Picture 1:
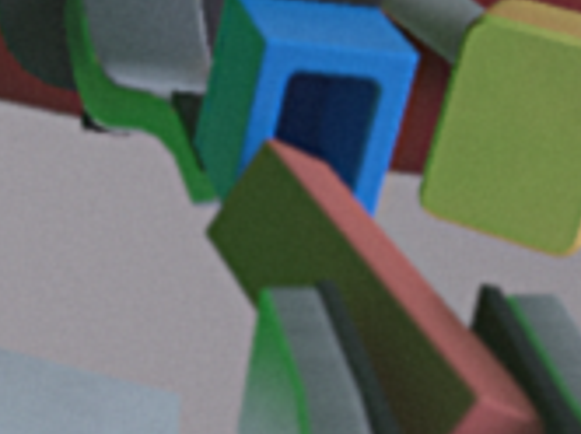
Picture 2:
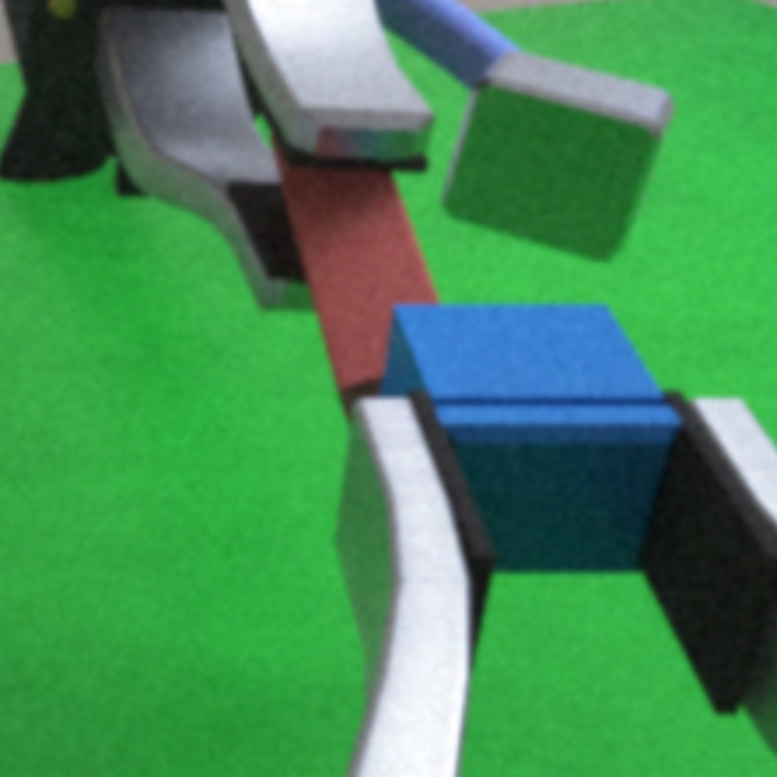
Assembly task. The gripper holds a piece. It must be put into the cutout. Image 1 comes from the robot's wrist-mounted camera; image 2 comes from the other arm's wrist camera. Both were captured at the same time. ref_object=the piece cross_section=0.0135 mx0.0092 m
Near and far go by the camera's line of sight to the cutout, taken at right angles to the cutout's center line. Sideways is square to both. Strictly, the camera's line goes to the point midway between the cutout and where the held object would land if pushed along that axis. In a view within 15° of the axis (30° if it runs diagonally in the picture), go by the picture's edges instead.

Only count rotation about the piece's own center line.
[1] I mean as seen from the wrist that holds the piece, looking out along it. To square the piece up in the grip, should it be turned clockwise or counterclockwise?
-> Counterclockwise
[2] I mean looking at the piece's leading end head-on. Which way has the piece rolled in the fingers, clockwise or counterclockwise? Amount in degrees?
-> Counterclockwise, 26°
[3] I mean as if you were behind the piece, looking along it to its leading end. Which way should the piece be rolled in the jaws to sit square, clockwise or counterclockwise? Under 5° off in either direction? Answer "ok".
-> Counterclockwise
